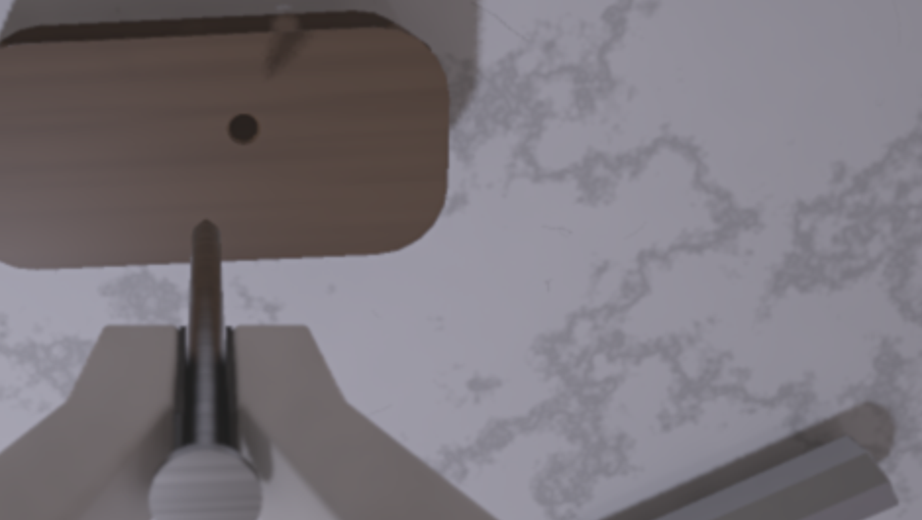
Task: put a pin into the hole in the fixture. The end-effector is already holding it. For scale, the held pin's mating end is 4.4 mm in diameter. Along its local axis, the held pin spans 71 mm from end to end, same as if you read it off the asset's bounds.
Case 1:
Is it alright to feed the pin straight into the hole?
No. Shift the pin 7.5 mm to the right and 7.5 mm nearer to the camera. Then guide it straight in.
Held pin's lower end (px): (206, 220)
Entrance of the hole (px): (243, 128)
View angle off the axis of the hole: 14°

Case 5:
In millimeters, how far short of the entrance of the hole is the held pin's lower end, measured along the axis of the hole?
Can't tell exactly when looking along the axis: about 22 to 41 mm. A side view would help.
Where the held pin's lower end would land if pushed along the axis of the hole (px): (206, 170)
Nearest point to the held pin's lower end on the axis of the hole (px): (250, 171)
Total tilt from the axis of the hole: 0°
